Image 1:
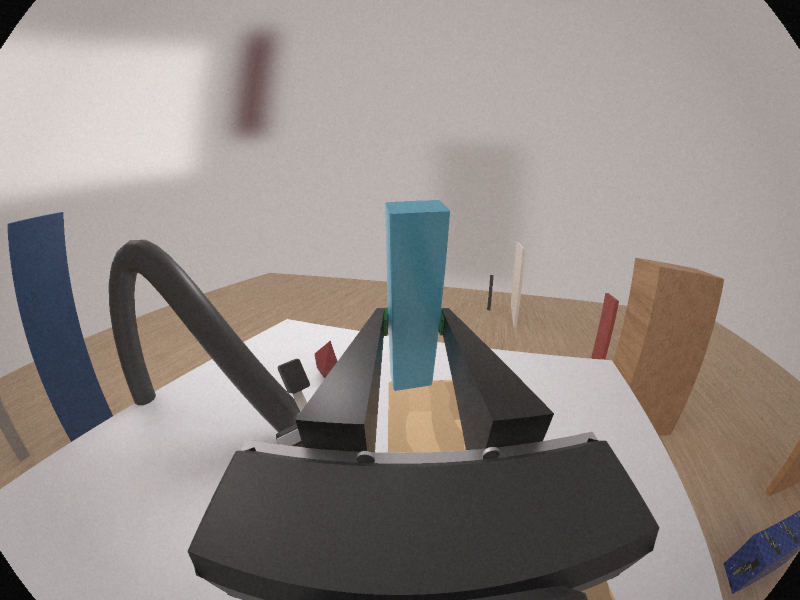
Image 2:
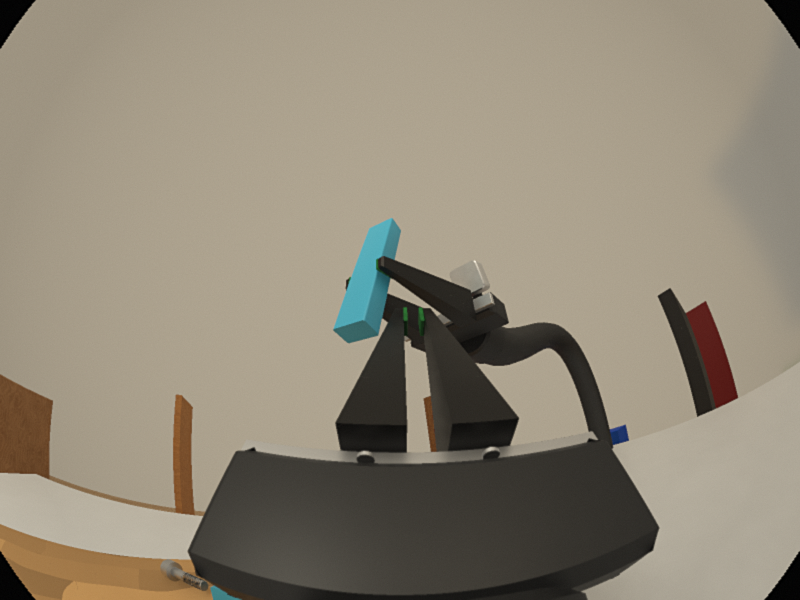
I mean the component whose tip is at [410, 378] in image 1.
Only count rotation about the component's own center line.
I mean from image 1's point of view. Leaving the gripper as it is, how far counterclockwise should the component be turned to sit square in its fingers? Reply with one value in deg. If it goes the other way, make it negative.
-10.2
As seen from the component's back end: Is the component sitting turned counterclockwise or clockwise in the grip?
counterclockwise
